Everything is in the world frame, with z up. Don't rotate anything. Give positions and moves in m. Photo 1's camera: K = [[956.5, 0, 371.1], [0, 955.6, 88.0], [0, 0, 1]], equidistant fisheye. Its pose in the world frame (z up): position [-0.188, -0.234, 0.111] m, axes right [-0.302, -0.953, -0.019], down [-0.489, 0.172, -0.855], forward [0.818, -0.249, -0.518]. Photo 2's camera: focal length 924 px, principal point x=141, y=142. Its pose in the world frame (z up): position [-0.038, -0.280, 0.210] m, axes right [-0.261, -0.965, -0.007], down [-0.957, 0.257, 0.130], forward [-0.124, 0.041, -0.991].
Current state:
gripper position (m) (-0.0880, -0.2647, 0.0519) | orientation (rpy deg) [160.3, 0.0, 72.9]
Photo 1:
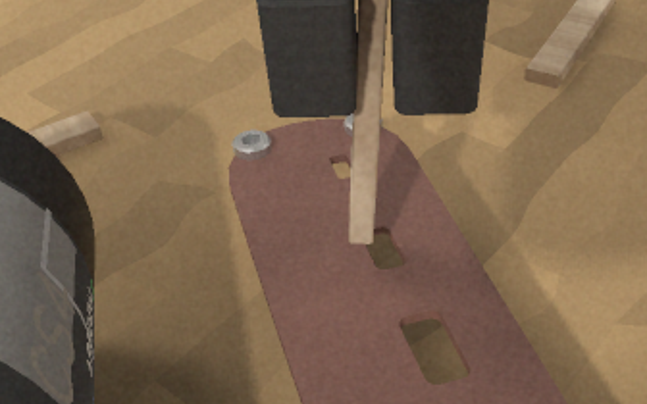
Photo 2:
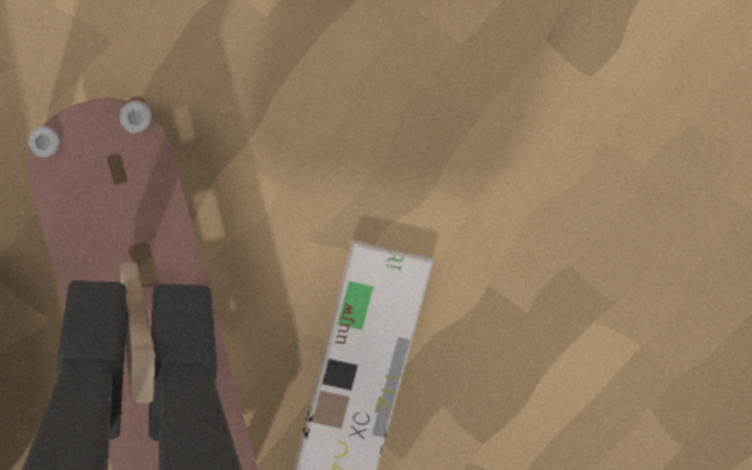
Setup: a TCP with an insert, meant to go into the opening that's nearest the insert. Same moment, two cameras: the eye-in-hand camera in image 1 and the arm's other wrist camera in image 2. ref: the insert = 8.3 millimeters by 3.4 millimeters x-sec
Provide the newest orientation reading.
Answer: [160.3, 0.0, 72.9]

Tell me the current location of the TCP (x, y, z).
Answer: (-0.0880, -0.2647, 0.0519)

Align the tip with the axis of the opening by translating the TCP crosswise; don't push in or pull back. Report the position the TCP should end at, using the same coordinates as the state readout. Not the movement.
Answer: (-0.0869, -0.2682, 0.0519)
